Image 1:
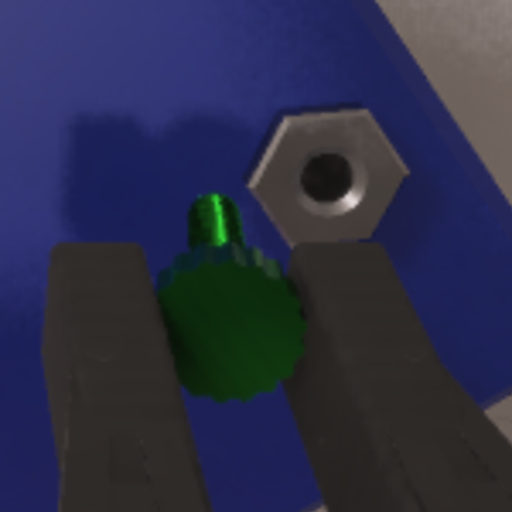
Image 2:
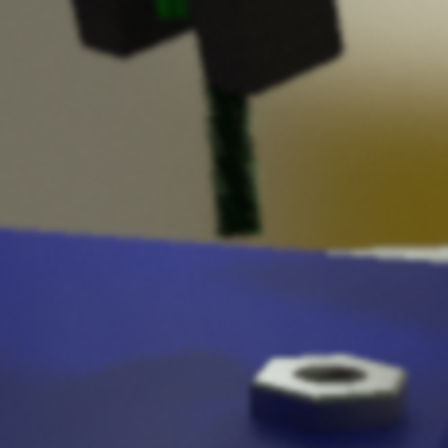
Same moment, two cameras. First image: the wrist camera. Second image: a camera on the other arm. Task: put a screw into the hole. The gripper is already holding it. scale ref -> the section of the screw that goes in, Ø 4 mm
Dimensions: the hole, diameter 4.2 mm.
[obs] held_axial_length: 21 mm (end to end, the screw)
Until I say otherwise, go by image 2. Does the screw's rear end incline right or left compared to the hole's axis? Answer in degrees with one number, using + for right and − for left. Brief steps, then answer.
Tip at [239, 234]
10 mm back along its center line: [227, 109]
If it were straight, that would be at [242, 110]
The difference has a component of 14.8 px left
At about 13.02 px/mm, that's 14.8 / 13.02 = 1.1 mm
Its rear end leans asin(1.1 / 10) = 6° that way, so its tip points right
Answer: -6

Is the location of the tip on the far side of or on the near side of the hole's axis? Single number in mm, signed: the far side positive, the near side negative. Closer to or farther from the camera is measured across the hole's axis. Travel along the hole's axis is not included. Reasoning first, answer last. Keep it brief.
Image 2: tip at [239, 234], hole at [330, 374]
Image 1: tip at [213, 217], hole at [329, 181]
Let g be the gap along the axis, d the offset away from image 2's camera, and s the offset to the right in image 2
s ≈ -7.3 mm
In image 2 it looks 10.9 mm out along the axis: 0.96 g + 0.27 d + 0.01 s = 10.9
In image 1 it looks -3.1 mm out along the axis: 0.36 g - 0.93 d - 0.1 s = -3.1
Solving: g = 9.3 mm, d = 7.7 mm
Answer: 7.7

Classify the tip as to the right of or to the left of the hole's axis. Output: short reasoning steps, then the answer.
Tip at [239, 234], hole at [330, 374]
Gap along the axis ≈ 9.3 mm
Pushed straight in, it lands at [237, 346]
Its miss has a component of 94.0 px left
Scale that way ≈ 12.86 px/mm
Offset = 94.0 / 12.86 = 7.3 mm
Answer: Left
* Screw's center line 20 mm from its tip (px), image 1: [225, 329]
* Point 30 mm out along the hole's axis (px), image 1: [448, 321]
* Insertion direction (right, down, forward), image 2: [-0.06, 0.97, 0.23]
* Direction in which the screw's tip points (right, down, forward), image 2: [0.06, 0.98, 0.19]
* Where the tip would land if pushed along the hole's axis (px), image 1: [195, 182]
